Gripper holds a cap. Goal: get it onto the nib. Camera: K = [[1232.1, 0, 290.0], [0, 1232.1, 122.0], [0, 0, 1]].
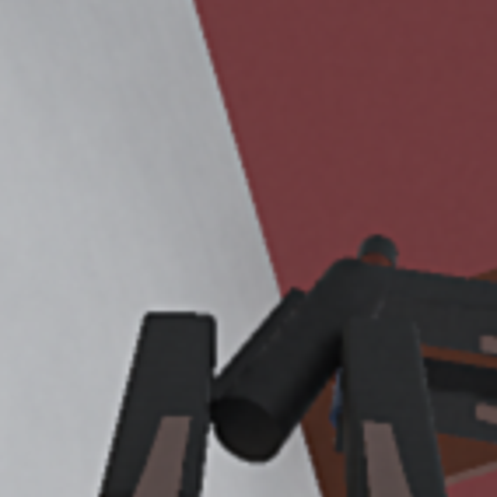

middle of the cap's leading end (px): (355, 286)
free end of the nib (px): (339, 448)
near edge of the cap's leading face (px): (360, 258)
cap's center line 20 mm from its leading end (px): (302, 356)
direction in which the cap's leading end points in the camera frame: [0.41, -0.37, 0.83]
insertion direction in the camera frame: [0.15, -0.35, 0.92]
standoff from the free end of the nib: 7.1 mm
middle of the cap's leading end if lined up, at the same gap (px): (334, 475)
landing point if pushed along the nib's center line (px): (360, 264)

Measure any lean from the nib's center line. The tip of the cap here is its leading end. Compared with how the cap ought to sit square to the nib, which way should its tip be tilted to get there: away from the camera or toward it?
Away from the camera

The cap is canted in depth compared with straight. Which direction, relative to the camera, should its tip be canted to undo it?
Away from the camera

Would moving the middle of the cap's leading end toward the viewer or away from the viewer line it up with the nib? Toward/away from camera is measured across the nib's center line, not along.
away

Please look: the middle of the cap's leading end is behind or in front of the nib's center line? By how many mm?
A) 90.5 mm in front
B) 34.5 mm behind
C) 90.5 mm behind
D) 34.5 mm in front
D
